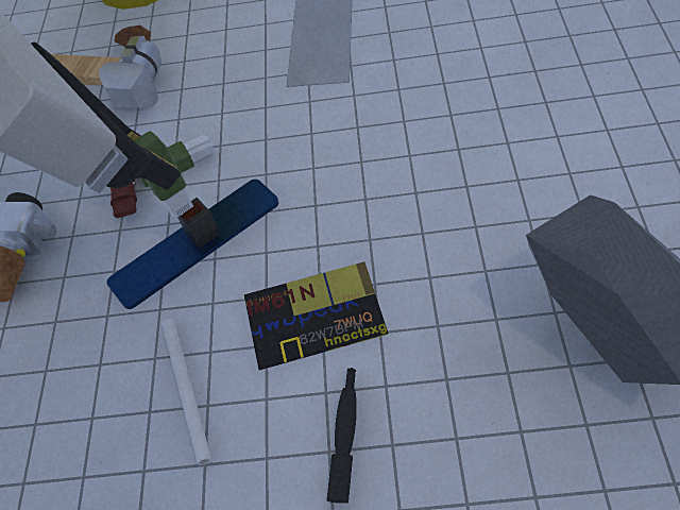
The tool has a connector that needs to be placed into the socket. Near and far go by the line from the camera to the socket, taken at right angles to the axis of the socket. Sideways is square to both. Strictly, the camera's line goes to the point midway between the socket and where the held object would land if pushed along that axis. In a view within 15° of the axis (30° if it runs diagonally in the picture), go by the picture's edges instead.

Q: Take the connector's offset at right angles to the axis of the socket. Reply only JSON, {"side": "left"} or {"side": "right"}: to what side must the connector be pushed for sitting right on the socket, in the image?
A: {"side": "right"}
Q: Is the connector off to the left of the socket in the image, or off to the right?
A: It's off to the left.
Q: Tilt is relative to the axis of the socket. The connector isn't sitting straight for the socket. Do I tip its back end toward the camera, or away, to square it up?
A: Toward
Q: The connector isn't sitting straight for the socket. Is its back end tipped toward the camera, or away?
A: Away
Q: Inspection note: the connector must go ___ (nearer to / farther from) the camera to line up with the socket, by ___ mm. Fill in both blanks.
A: Farther from, 3.2 mm
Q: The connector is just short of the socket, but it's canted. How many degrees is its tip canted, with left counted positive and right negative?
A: -2.5°
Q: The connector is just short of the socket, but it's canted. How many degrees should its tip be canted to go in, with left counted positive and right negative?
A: +2.5°
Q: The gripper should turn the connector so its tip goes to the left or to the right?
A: So the tip goes to the left.
